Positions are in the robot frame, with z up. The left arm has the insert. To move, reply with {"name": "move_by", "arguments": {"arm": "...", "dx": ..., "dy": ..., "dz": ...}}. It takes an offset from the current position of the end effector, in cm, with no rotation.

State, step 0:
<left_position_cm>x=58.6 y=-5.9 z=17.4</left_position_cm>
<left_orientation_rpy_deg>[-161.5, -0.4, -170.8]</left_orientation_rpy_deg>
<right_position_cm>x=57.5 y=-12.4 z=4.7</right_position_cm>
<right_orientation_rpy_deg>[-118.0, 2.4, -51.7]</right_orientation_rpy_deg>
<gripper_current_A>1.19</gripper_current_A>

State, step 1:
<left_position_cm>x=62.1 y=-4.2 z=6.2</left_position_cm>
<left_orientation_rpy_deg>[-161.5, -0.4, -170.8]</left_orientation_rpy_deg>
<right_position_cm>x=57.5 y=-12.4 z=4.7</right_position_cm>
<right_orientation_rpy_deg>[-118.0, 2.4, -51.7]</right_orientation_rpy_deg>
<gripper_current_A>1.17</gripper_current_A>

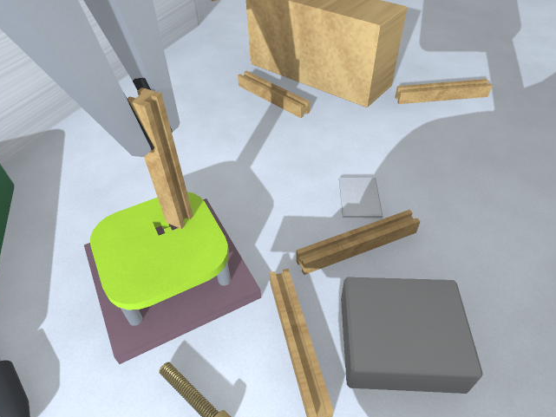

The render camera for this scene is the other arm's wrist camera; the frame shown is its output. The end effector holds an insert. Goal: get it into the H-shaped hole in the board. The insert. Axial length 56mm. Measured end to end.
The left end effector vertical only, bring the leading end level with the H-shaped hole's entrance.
{"name": "move_by", "arguments": {"arm": "left", "dx": 0.0, "dy": 0.0, "dz": 0.0}}
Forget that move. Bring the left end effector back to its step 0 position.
{"name": "move_by", "arguments": {"arm": "left", "dx": -3.5, "dy": -1.7, "dz": 11.2}}
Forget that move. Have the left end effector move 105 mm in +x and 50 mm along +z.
{"name": "move_by", "arguments": {"arm": "left", "dx": 10.5, "dy": 0.0, "dz": 5.0}}
